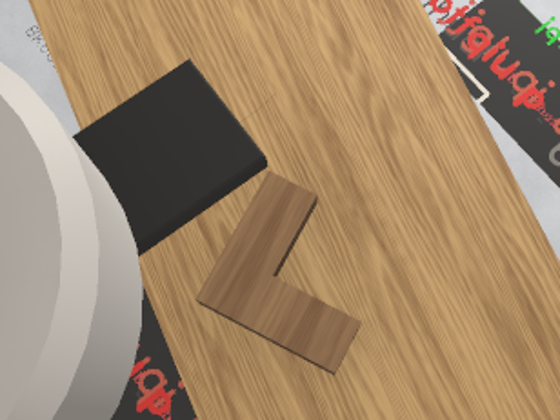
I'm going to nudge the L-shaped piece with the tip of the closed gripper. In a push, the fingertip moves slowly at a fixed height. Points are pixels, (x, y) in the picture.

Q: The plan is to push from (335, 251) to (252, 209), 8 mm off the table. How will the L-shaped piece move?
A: It slides, and turns counterclockwise by about 40° (seen from above).
